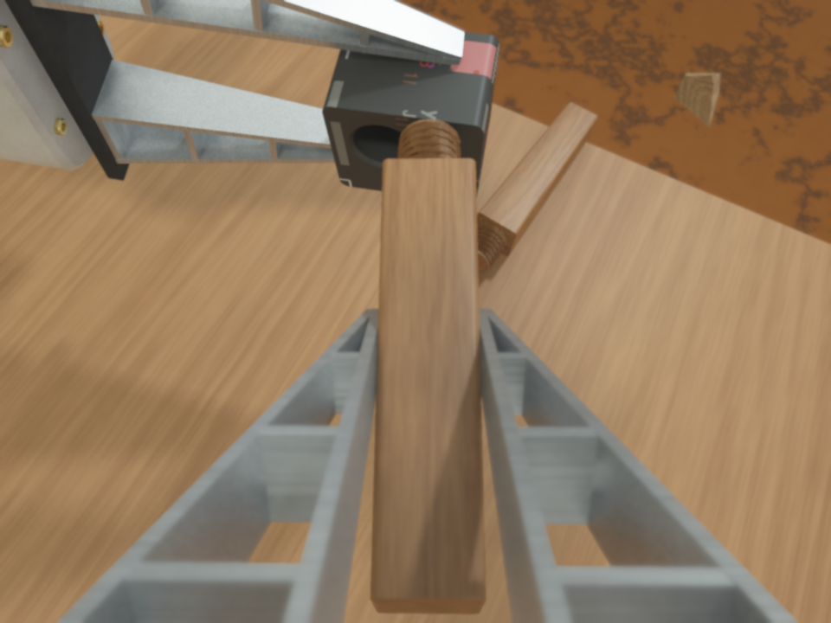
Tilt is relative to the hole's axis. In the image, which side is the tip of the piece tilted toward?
Left
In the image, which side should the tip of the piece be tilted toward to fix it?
Right
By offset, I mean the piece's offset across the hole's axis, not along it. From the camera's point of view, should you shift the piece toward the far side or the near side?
The far side
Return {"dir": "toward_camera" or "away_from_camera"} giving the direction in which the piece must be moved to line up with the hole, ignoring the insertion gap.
{"dir": "away_from_camera"}
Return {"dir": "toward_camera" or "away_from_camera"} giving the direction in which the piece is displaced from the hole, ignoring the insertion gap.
{"dir": "toward_camera"}
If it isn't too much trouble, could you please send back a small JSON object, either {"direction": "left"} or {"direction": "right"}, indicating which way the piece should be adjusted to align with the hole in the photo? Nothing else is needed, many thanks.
{"direction": "left"}
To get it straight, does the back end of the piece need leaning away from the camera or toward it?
Away from the camera
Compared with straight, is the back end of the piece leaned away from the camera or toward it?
Toward the camera
